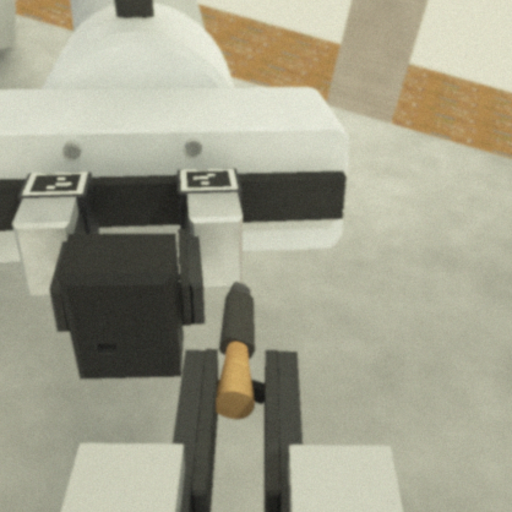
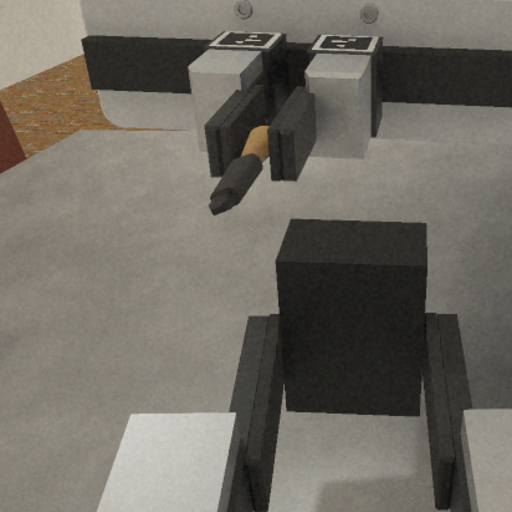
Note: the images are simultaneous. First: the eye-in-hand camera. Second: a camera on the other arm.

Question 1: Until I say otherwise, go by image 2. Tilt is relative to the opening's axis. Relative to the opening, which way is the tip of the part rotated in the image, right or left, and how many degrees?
Left, 2.4 degrees
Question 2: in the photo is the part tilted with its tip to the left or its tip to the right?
left
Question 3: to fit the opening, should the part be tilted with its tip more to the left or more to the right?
right
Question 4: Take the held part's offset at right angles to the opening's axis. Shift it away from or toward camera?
Away
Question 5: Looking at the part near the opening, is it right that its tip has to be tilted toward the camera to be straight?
Yes
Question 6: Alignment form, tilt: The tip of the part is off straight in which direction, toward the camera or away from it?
The tip is off straight by 2.7° away from the camera.
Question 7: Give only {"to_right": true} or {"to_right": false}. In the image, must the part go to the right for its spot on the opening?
{"to_right": true}
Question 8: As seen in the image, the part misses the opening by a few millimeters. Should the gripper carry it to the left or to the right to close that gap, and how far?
To the right, 32.0 mm
